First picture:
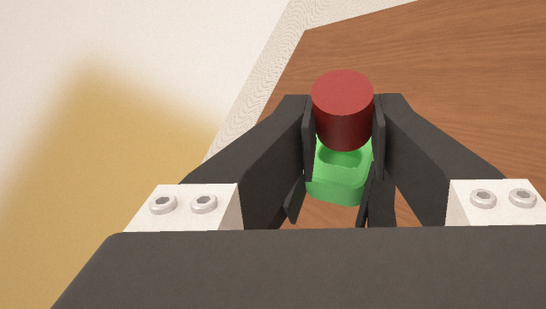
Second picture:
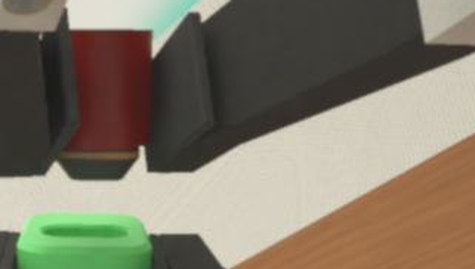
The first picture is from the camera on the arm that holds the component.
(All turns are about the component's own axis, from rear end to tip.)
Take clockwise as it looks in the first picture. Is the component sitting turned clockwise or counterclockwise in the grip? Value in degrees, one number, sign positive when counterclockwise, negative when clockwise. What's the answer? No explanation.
-19
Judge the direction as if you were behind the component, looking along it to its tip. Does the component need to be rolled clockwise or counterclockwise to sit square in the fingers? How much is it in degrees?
19° counterclockwise
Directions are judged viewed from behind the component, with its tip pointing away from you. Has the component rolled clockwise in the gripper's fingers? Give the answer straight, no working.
Yes
